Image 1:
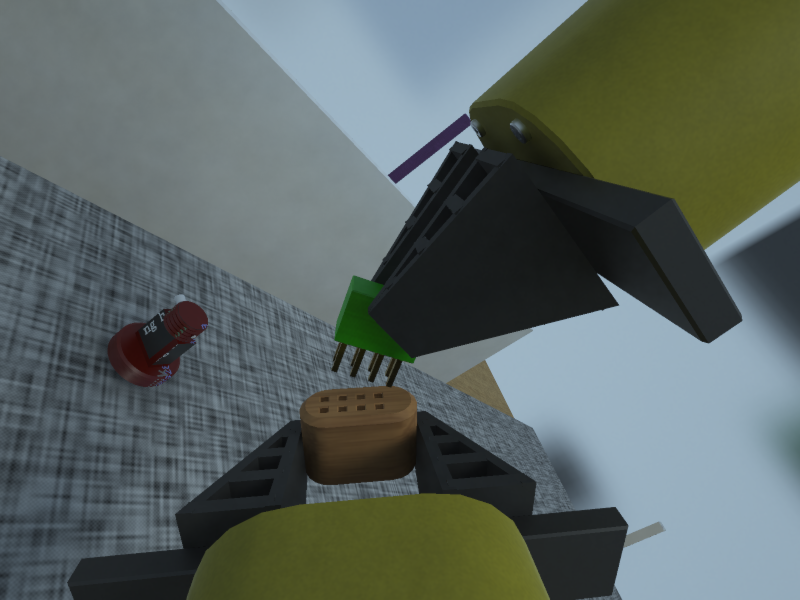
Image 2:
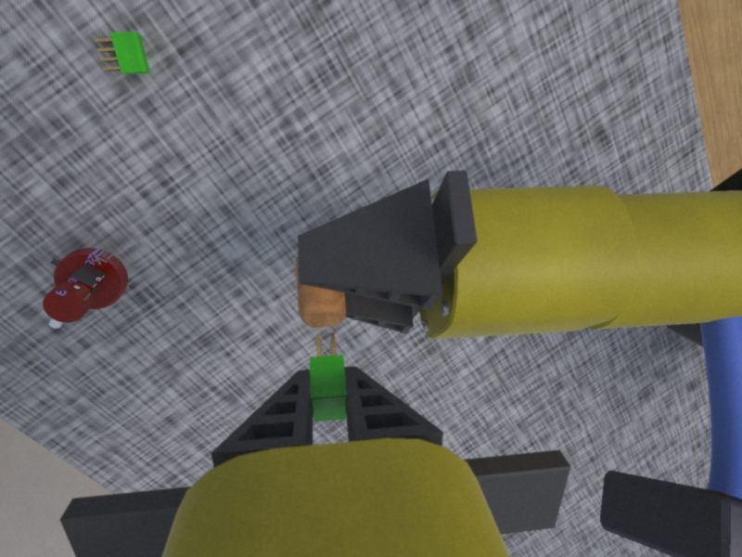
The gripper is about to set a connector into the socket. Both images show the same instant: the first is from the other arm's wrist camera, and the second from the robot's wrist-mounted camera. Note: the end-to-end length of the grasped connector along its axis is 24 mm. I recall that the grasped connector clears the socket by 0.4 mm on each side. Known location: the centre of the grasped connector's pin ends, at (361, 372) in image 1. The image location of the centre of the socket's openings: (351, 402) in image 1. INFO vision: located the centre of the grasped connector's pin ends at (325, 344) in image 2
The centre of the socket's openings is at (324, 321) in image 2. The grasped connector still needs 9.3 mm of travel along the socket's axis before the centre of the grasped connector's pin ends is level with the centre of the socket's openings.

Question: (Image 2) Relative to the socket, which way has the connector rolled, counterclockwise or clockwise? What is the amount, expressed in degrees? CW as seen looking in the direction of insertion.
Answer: Clockwise, 2 degrees
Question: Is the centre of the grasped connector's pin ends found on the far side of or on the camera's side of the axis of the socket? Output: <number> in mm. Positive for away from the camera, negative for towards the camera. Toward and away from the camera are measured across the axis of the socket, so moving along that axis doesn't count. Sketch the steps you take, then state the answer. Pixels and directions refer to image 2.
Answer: Image 2: leading end at (325, 344), socket at (324, 321)
Image 1: leading end at (361, 372), socket at (351, 402)
Let g be the gap along the axis, d the offset away from image 2's camera, and s the offset to the right in image 2
s ≈ -0.2 mm
In image 2 it looks 8.6 mm out along the axis: 0.98 g + 0.19 d = 8.6
In image 1 it looks 3.2 mm across the axis (right is positive): -1.0 d - 0.05 s = 3.2
Solving: g = 9.4 mm, d = -3.2 mm
=> -3.2
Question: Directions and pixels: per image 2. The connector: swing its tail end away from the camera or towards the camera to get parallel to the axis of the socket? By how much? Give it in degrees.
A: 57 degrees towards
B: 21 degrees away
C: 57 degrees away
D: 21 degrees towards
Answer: B
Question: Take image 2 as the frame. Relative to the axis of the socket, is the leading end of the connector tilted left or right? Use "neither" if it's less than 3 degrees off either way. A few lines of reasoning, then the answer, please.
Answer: Leading end at (325, 344)
20 mm back along its center line: (328, 397)
If it were straight, that would be at (329, 401)
The difference has a component of 0.8 px left
At about 2.93 px/mm, that's 0.8 / 2.93 = 0.3 mm
Its tail end leans asin(0.3 / 20) = 1° that way, so its leading end points right
=> neither
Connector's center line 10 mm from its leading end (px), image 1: (374, 341)
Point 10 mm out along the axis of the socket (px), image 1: (349, 371)
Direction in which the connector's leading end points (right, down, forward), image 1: [-0.35, 0.88, 0.33]
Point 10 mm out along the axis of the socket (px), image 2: (326, 347)
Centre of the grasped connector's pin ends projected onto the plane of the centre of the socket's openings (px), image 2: (324, 319)
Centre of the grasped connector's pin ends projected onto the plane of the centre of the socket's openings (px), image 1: (362, 401)
